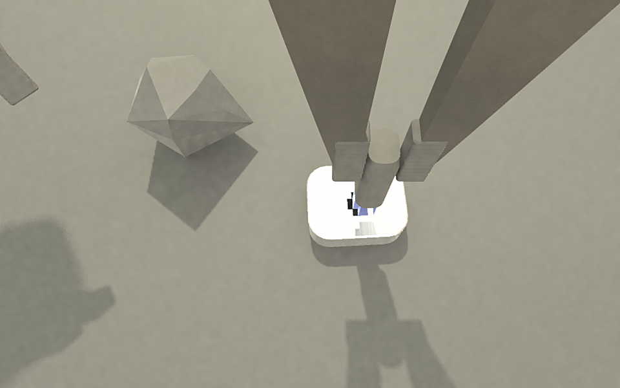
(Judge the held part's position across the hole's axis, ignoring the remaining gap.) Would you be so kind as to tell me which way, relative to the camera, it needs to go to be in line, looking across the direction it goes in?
Away from the camera
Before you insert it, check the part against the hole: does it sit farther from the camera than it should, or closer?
Closer
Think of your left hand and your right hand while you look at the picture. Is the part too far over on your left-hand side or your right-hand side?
It's too far over on the right-hand side.
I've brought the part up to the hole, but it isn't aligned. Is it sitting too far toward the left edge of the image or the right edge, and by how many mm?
The right edge, 3 mm
